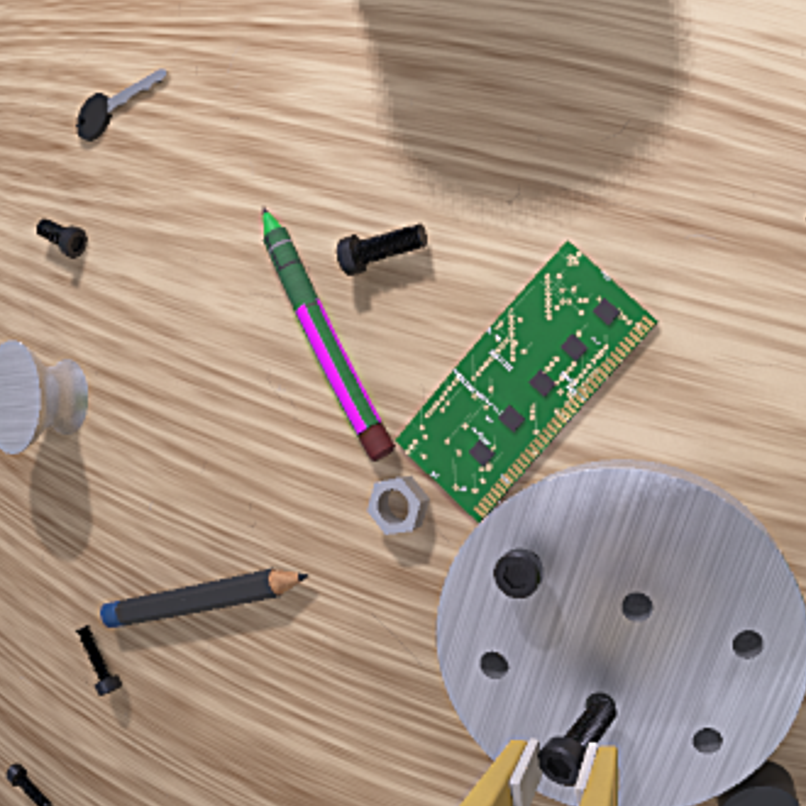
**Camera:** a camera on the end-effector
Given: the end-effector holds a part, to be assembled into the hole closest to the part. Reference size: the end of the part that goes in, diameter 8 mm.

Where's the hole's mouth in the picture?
(600, 705)
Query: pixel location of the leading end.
(604, 709)
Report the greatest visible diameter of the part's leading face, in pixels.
29
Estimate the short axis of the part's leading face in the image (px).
21
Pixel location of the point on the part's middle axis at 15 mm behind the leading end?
(580, 739)
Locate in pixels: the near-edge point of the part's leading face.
(606, 698)
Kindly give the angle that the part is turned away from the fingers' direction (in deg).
18
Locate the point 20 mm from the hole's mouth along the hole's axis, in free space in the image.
(591, 737)
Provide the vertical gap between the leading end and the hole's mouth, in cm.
0.8
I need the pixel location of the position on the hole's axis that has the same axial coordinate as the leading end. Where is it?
(596, 718)
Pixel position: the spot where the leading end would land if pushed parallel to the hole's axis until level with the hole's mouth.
(607, 697)
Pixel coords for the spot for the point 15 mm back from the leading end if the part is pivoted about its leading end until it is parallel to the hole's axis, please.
(597, 733)
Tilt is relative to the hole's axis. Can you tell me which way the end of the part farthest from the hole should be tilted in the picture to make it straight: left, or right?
Right
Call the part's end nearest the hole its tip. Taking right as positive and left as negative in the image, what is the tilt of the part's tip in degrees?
14°
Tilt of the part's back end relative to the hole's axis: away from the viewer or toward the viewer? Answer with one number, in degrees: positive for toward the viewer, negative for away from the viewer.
-14
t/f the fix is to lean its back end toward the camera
true
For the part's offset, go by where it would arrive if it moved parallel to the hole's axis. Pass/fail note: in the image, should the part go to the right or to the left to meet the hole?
To the left
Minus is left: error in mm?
1 mm
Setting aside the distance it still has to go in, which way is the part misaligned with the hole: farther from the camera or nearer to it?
Nearer
